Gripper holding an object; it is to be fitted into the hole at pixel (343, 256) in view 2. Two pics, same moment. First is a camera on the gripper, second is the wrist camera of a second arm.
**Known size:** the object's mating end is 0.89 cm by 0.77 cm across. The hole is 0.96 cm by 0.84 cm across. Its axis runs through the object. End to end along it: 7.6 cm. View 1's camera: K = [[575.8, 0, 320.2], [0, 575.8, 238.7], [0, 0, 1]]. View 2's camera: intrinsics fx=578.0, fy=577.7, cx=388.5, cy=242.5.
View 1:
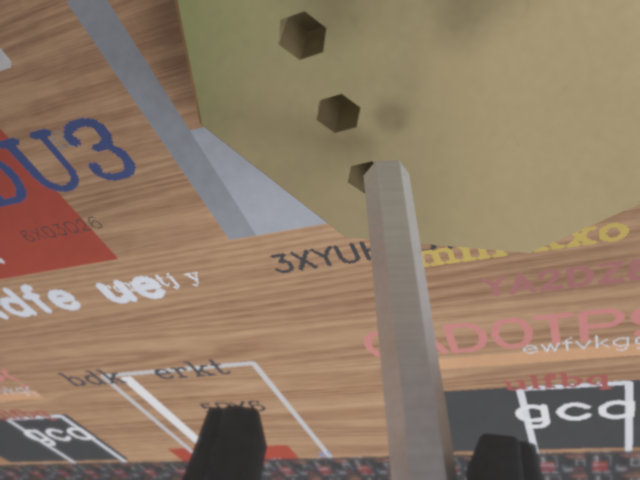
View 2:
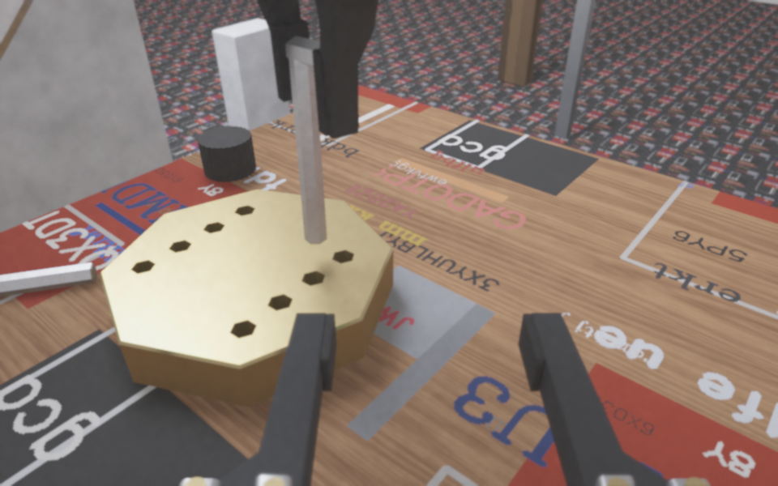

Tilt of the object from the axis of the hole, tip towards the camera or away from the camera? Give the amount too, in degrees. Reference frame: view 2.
9° towards
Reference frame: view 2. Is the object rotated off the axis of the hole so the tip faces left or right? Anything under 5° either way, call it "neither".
neither
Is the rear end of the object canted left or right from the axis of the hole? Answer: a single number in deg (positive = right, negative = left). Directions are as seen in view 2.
1
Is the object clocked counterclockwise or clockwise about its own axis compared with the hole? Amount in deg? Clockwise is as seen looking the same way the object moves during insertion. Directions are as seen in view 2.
22° clockwise
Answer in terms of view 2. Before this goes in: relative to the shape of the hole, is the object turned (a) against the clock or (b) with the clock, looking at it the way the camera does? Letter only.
b
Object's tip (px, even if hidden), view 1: (386, 173)
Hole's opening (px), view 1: (367, 177)
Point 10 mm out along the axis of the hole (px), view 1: (364, 209)
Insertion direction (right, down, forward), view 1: [0.13, -0.73, 0.67]
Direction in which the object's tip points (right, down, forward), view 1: [-0.02, -0.79, 0.62]
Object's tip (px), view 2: (316, 240)
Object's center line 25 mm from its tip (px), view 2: (311, 180)
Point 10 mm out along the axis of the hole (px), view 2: (341, 236)
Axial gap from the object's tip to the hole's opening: 9.1 mm
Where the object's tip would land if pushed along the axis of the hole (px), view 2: (317, 259)
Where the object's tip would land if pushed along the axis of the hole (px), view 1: (388, 144)
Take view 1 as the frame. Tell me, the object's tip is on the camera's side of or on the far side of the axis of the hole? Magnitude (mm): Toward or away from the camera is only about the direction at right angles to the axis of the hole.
9.6 mm to the camera's side
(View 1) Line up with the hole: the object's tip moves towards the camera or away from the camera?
Away
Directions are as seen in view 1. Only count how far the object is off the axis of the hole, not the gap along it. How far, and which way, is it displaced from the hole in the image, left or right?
3.7 mm right
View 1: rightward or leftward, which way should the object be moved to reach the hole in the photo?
leftward
